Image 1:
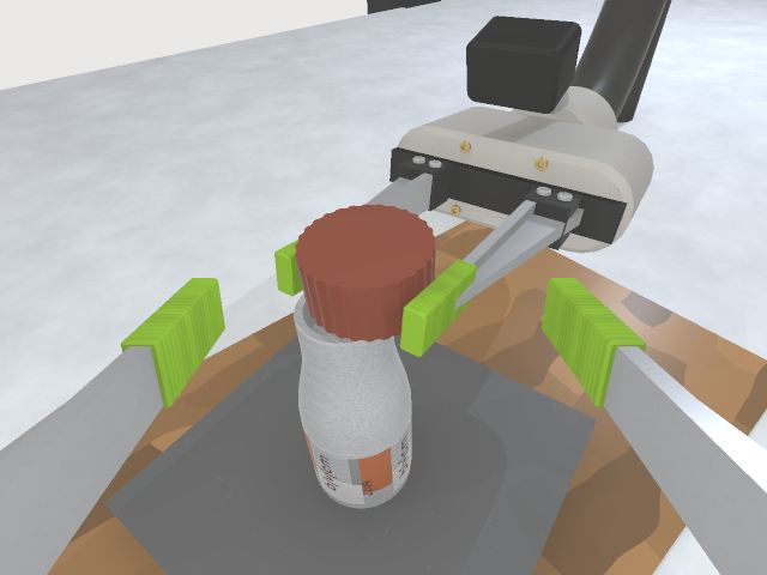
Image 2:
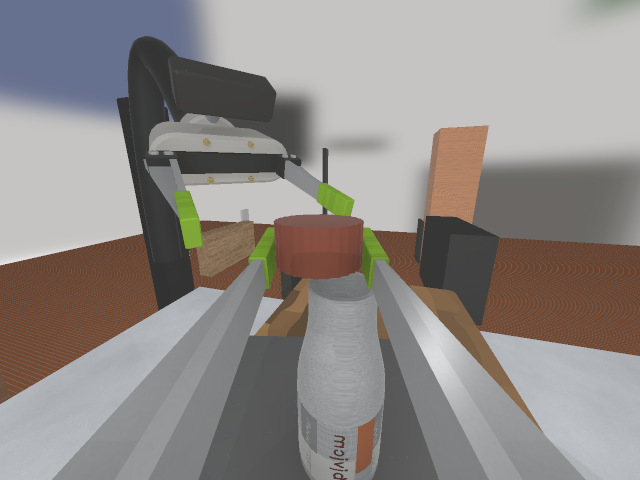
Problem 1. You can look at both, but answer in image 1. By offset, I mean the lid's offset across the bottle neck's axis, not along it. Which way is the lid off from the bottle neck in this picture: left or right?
right
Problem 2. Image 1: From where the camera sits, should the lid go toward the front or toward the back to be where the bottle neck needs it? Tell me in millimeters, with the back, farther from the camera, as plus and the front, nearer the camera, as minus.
+7 mm
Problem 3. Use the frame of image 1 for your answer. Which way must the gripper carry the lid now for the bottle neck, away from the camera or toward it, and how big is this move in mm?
Away from the camera, 7 mm.
